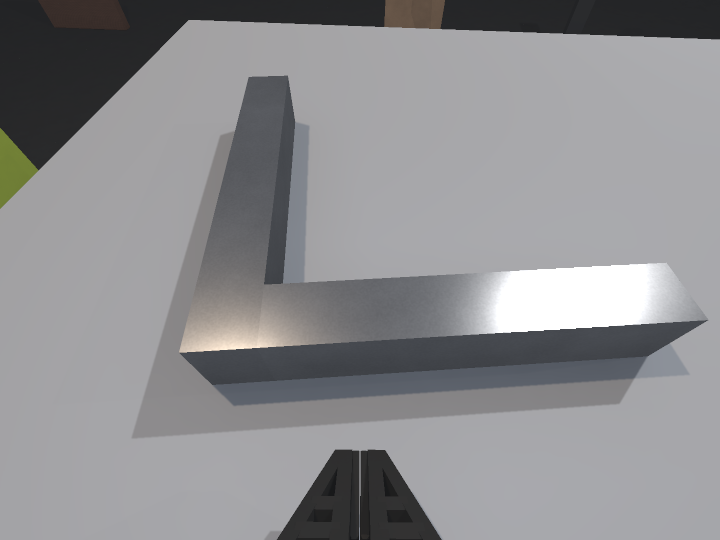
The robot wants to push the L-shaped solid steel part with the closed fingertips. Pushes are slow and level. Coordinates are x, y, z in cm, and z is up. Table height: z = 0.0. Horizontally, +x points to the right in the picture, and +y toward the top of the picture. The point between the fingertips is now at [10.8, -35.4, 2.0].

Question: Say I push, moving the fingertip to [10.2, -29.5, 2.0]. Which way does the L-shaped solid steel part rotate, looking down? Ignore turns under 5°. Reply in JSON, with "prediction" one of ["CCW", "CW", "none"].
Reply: {"prediction": "none"}

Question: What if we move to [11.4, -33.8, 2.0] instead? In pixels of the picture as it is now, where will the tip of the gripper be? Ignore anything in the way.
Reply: [381, 411]

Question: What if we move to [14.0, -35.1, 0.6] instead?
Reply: [470, 472]
